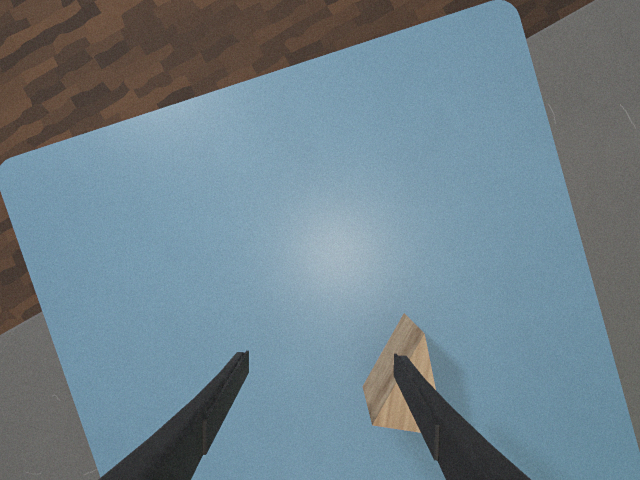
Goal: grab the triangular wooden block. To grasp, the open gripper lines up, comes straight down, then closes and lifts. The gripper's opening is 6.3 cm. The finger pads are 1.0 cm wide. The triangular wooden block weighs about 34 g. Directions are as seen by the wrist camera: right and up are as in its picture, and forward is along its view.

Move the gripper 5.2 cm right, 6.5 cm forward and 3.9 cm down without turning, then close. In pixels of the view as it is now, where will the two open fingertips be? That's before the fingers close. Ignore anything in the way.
(350, 373) and (442, 375)

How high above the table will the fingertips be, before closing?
2.1 cm

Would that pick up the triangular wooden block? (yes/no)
yes
